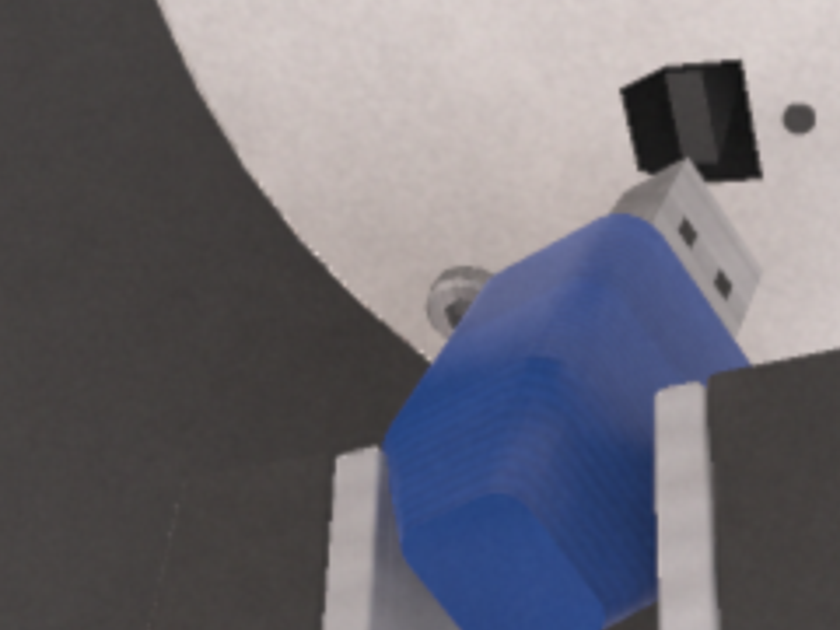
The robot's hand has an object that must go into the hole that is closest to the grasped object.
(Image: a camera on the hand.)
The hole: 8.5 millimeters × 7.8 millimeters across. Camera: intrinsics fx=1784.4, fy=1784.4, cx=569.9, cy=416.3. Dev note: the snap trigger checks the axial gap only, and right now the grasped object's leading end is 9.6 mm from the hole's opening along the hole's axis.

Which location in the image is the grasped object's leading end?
(674, 239)
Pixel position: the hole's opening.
(690, 125)
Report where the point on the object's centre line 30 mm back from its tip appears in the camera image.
(521, 544)
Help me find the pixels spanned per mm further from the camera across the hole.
14.0
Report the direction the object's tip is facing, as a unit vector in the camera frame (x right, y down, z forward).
[0.27, -0.53, 0.81]
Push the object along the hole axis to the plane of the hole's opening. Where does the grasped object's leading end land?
(699, 150)
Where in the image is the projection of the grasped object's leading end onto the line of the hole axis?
(663, 214)
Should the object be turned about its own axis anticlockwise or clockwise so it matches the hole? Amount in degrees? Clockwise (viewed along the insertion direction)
Clockwise, 25°
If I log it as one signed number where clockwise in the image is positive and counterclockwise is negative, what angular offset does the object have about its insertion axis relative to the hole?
-25°
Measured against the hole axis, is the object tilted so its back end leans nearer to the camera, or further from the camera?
Nearer
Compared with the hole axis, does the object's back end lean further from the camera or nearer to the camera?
Nearer
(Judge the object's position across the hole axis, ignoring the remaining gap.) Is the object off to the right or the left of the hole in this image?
The right
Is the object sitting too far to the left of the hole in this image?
No
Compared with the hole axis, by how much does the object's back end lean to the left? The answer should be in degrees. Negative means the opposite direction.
5
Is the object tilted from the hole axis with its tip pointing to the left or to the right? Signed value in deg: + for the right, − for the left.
5
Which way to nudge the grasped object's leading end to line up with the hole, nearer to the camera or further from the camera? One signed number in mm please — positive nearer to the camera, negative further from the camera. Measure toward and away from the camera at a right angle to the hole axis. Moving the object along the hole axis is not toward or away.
1.5
